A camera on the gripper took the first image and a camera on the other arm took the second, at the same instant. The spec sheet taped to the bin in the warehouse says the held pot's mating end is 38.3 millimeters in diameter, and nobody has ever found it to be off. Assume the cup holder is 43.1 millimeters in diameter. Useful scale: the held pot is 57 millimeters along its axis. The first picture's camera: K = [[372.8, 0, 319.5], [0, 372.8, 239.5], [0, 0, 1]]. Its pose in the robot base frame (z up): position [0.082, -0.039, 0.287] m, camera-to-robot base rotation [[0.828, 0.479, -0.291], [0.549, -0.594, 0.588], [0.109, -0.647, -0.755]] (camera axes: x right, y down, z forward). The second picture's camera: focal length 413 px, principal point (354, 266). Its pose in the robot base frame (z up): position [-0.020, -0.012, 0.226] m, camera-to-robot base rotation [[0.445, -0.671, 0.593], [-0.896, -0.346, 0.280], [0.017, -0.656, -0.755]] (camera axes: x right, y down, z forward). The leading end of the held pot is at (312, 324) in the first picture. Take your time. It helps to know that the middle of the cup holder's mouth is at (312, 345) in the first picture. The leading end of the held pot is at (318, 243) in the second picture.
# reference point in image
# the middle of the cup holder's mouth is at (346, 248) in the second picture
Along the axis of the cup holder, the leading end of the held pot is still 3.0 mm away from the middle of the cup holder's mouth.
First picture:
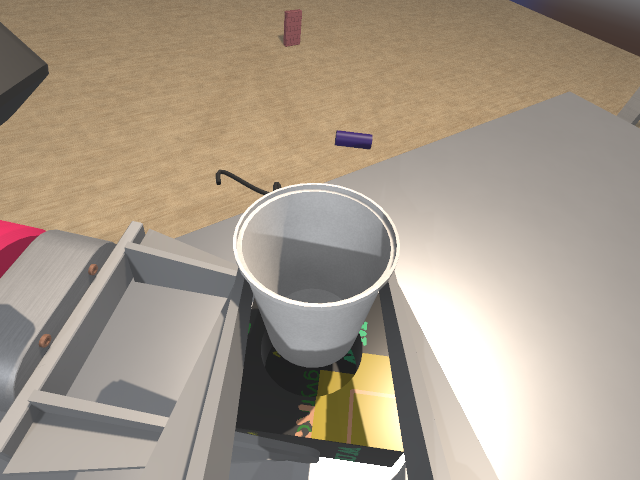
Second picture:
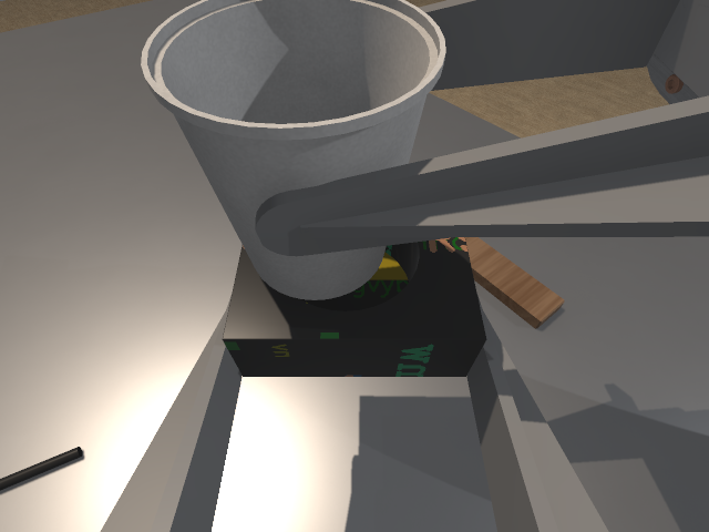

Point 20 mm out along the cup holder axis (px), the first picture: (313, 321)
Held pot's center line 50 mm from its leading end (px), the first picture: (316, 249)
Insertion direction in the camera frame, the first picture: [-0.04, 0.67, 0.74]
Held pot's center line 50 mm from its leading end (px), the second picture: (300, 75)
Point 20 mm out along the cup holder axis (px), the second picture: (345, 198)
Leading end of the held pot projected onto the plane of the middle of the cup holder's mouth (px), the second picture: (319, 250)
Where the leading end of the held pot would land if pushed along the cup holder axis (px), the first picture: (312, 328)
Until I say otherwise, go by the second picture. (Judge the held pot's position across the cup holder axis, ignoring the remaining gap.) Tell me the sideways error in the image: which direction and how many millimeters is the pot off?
Left, 8 mm
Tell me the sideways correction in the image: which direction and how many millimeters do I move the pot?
Right, 8 mm
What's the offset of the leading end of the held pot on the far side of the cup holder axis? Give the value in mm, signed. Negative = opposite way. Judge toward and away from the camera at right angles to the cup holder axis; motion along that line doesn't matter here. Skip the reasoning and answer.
0
